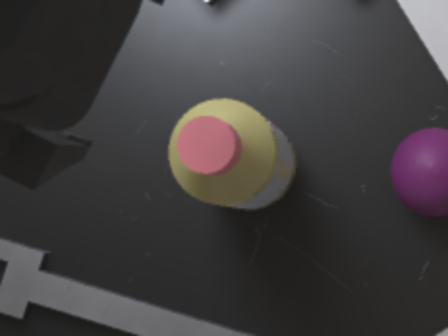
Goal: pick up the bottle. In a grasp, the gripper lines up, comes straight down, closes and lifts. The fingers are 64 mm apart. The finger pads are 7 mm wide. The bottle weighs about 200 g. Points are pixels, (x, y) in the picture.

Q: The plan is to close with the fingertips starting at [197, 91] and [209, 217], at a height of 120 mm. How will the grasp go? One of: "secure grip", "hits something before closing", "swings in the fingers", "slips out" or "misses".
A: secure grip
